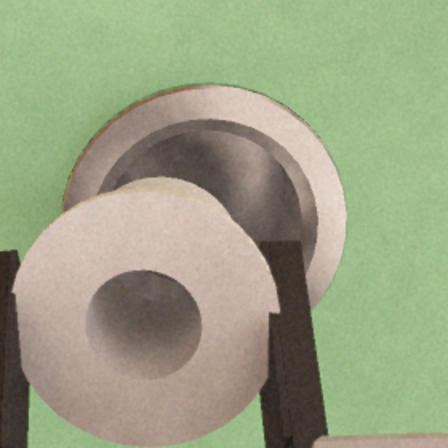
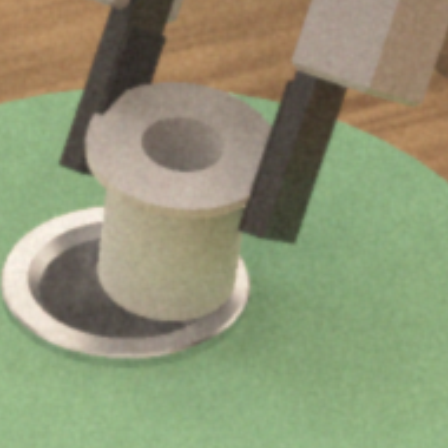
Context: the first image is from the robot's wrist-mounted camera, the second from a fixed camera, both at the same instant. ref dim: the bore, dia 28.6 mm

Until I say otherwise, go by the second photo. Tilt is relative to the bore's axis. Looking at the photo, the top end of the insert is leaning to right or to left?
right
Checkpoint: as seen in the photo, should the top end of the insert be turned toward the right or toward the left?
left
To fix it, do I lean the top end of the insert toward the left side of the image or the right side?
Left side
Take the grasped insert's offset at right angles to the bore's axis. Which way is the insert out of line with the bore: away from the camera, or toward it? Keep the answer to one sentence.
It is out of line toward the camera.
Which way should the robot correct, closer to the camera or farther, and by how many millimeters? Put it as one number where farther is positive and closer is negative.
+0.8 mm
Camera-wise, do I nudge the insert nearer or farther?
farther
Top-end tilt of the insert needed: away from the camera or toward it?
The top end needs tilting 6° away from the camera.
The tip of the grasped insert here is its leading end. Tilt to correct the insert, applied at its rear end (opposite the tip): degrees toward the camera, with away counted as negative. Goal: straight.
-6°
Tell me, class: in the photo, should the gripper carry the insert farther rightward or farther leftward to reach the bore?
It should carry it farther leftward.
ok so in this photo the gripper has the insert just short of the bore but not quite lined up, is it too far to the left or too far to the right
too far to the right
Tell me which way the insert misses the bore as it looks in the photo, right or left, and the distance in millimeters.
Right, 6.8 millimeters
